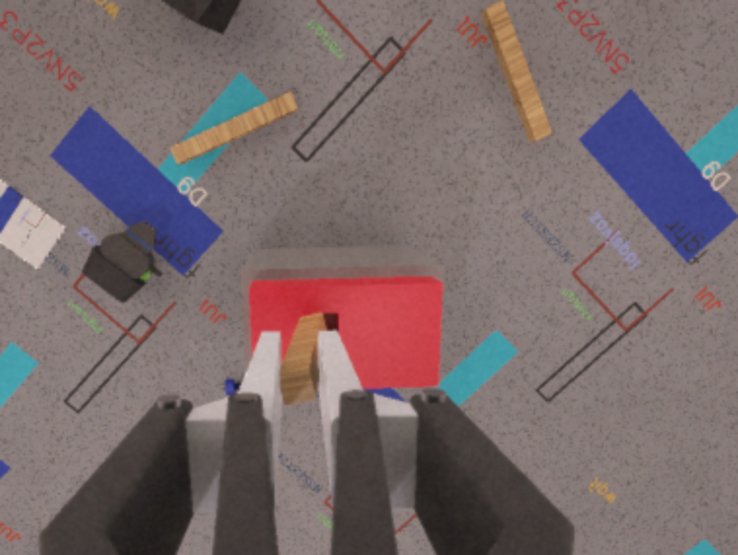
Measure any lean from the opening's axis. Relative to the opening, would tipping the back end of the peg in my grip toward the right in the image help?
Yes
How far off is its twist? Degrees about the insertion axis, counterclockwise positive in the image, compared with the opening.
+13
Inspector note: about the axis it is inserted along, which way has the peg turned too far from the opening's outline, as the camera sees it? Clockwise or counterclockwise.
counterclockwise
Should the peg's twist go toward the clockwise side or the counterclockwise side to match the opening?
clockwise
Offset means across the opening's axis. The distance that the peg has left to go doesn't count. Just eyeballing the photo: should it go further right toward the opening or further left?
It should go further right.
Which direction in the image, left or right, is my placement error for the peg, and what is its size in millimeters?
Left, 5.3 mm
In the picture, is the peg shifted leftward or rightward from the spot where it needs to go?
It's shifted leftward.
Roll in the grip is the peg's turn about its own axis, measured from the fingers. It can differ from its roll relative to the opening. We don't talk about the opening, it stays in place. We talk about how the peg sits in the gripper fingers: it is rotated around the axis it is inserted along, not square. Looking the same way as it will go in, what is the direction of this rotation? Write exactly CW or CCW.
CCW
